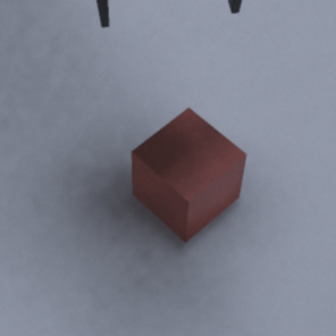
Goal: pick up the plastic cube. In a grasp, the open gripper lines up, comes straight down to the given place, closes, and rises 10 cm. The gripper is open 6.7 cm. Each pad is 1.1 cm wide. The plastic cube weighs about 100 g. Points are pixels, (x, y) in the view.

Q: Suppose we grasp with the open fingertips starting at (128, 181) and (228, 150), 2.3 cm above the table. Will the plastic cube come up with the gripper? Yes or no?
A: Yes
